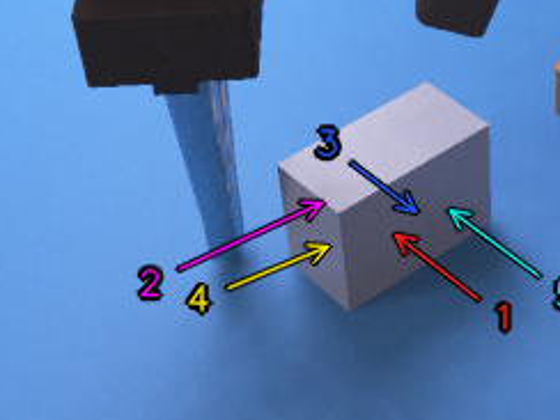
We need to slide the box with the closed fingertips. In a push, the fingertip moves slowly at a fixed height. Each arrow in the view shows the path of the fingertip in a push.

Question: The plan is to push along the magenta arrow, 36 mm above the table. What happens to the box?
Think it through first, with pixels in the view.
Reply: The push goes from (179, 269) to (321, 202).
In the view, it goes mostly right.
The center of mass is at (388, 194). Projected to the push's height, it's at (386, 171).
The push's line passes through the center of mass.
Pushing right, through the center of mass, slides it with almost no turn.
Answer: It slides along with almost no turn.
